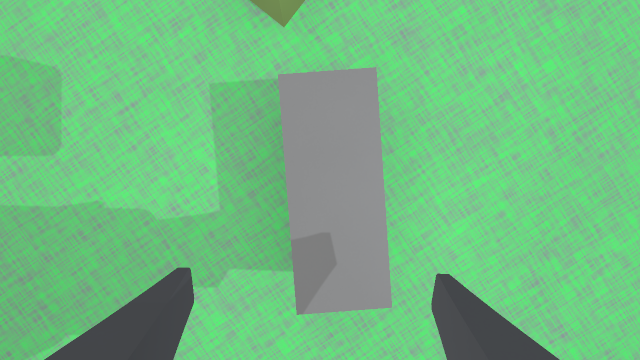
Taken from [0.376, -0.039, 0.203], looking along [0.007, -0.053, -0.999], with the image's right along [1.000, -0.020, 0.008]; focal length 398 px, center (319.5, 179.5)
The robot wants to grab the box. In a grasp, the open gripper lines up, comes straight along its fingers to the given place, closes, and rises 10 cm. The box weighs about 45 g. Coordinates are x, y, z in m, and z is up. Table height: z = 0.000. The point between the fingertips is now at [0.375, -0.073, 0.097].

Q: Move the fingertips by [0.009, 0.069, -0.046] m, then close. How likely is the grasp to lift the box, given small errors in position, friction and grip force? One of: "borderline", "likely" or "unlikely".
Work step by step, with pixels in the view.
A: Open fingertips: [249, 62] and [421, 67]
Their height above the table: 0.050 m
Way in: clear.
The fingers overlap it by 0.008 m from their tips.
Width at the pads: 0.035 m
Once gripped, the pads press on it head-on.
Weight: about 45 g
Center of mass: [332, 187]
The pads can hold that.
Answer: likely

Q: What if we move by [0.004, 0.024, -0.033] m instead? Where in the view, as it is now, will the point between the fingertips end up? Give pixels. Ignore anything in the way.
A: [324, 189]

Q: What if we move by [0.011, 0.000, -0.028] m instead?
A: [346, 259]

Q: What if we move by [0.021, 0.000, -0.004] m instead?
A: [388, 280]

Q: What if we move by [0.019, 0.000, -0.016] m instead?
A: [375, 268]
